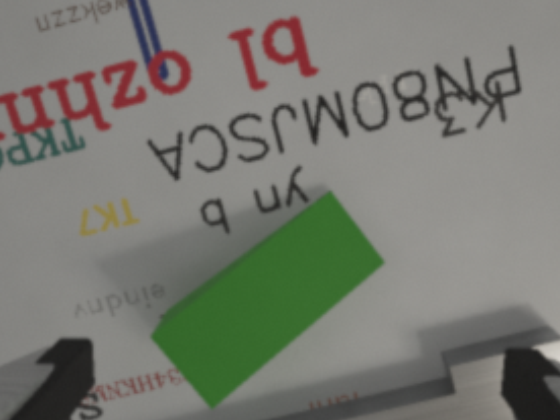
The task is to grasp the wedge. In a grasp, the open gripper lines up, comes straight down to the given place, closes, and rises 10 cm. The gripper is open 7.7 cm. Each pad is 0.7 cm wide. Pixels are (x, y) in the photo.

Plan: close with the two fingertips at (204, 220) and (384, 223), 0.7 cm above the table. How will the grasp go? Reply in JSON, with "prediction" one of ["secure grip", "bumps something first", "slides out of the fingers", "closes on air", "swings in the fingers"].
{"prediction": "slides out of the fingers"}
